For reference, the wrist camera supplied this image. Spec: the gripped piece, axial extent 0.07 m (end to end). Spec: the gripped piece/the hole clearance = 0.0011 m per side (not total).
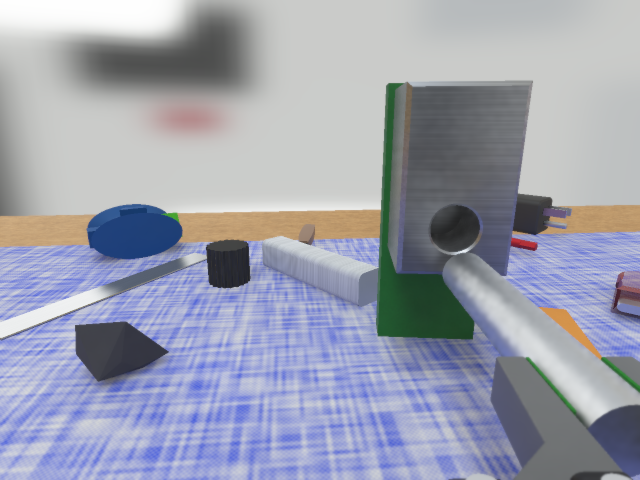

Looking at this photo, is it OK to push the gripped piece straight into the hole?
No. Tilt the gripped piece's rear end 4° left, pivoting on its tip. Shift the gripped piece 2.5 mm left and 12.6 mm up in the image. Then slide it straight in.

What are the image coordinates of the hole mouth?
(455, 229)

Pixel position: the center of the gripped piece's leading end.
(463, 272)

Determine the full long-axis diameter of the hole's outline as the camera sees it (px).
51

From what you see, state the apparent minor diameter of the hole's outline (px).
46

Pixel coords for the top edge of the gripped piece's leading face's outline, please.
(466, 252)

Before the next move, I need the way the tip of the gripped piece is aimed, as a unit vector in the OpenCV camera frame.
[0.00, -0.28, 0.96]

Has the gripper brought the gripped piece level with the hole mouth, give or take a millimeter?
No

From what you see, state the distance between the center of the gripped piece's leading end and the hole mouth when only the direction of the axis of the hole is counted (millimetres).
5.0

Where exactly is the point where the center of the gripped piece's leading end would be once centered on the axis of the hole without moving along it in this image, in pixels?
(459, 233)

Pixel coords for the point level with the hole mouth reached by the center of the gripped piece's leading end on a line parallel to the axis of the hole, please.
(459, 267)
